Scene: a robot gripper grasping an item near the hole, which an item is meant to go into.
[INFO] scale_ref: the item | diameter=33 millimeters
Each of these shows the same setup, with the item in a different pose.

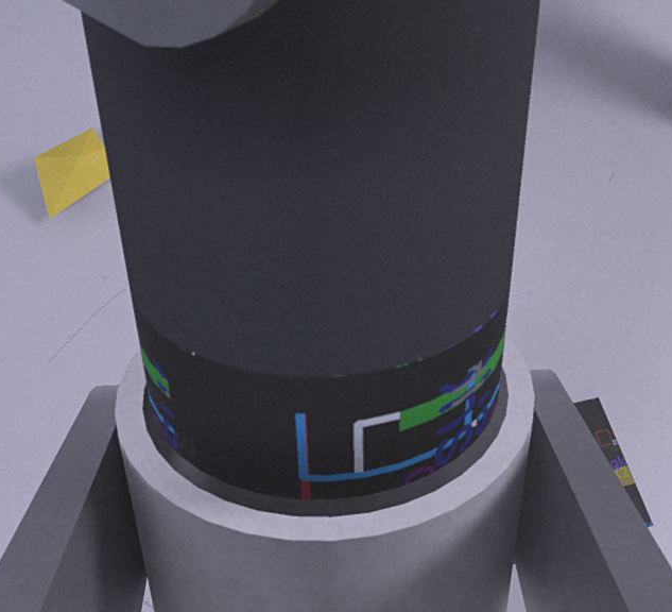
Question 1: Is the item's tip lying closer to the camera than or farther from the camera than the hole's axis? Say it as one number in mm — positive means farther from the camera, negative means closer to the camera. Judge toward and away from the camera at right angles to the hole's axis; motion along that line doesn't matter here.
-0.1

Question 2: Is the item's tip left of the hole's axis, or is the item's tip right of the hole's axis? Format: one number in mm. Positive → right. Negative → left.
-0.1

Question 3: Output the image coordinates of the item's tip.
(326, 374)

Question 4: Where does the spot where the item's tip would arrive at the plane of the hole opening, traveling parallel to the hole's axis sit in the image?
(326, 381)

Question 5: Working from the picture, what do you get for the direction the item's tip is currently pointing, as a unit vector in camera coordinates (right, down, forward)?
[-0.02, 0.82, 0.57]

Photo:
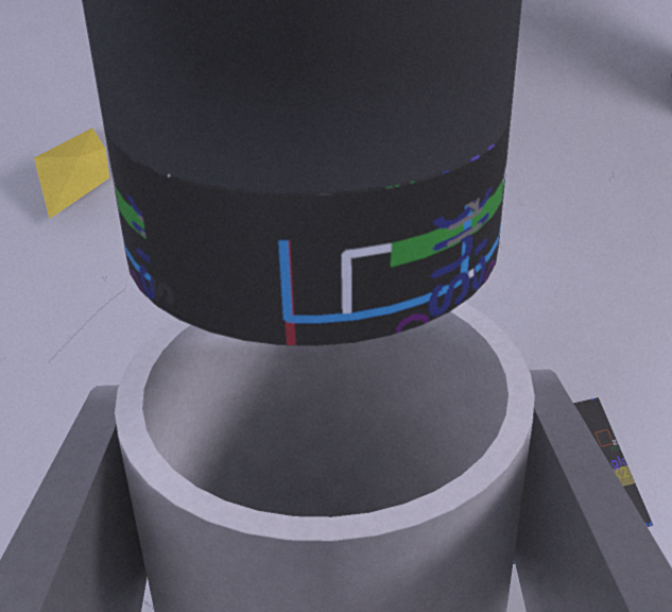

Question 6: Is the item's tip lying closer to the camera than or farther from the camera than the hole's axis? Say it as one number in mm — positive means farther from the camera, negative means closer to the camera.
3.1

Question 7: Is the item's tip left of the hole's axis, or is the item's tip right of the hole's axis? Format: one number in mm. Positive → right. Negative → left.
-0.7

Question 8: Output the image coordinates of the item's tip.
(315, 239)

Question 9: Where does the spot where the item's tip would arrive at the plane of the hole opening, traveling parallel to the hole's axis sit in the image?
(319, 361)

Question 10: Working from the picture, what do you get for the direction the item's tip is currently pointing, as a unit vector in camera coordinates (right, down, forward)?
[-0.02, 0.83, 0.56]

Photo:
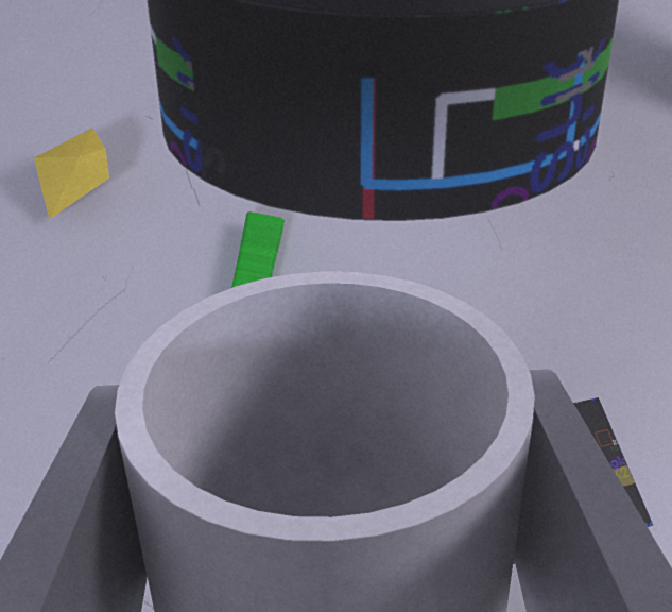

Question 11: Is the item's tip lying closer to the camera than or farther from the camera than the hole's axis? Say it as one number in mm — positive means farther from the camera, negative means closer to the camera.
-2.1

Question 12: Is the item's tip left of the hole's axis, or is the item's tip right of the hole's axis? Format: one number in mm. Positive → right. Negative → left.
4.8

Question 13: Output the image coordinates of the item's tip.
(381, 123)

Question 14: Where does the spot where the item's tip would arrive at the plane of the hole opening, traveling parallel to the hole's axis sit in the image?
(378, 394)

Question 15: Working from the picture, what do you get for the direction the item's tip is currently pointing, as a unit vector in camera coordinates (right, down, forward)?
[-0.03, 0.83, 0.55]
